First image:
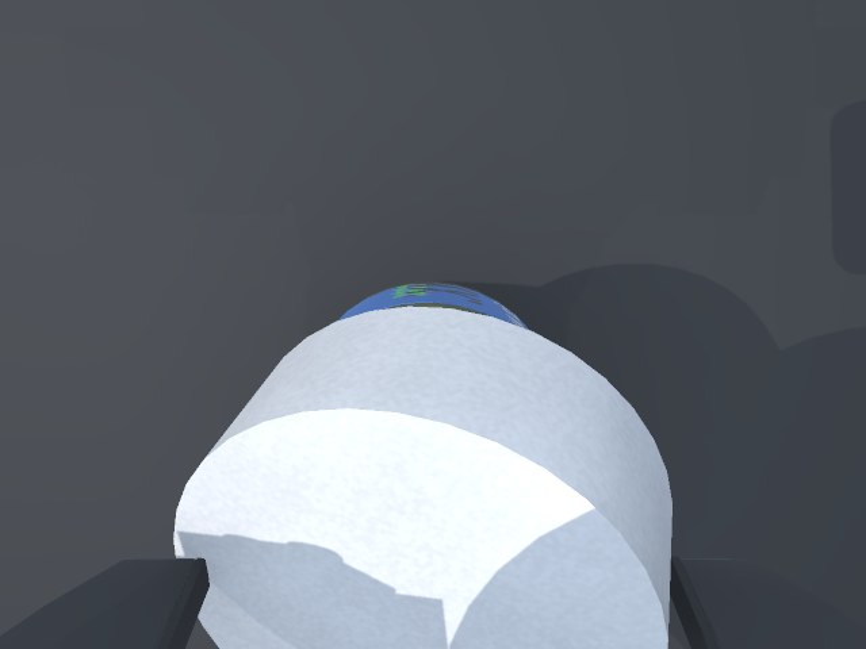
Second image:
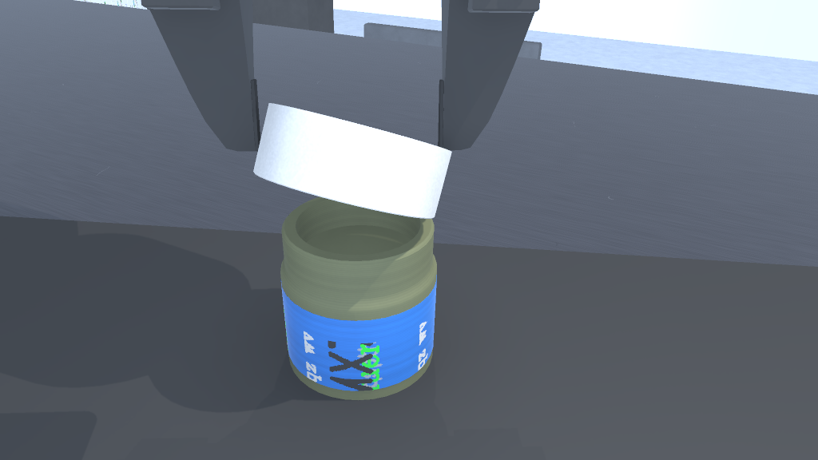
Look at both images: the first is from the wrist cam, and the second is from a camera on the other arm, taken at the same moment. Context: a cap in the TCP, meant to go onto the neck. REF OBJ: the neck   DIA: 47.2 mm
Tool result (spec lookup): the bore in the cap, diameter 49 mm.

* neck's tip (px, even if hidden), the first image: (424, 496)
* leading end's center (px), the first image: (450, 493)
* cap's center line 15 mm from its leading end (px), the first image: (417, 583)
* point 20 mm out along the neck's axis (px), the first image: (421, 558)
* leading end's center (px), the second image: (345, 194)
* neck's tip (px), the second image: (358, 222)
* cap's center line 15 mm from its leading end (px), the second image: (358, 144)
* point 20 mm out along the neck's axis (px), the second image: (357, 162)
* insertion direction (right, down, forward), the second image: [-0.02, 0.87, 0.49]
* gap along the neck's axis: 12 mm
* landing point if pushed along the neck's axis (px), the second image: (346, 230)
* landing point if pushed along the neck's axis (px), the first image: (449, 462)
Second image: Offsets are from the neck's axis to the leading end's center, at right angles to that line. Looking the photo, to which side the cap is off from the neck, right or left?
Left
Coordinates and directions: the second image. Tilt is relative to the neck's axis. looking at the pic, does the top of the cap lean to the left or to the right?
right
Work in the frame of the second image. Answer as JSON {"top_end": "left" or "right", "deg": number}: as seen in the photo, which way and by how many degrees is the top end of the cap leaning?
{"top_end": "right", "deg": 15}
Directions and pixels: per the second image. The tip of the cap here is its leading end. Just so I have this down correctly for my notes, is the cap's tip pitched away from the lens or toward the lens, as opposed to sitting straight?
Toward
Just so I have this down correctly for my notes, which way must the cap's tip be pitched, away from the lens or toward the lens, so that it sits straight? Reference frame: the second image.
Away
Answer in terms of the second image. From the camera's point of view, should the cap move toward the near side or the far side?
Toward the far side.
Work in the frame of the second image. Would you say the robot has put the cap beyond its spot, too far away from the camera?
No
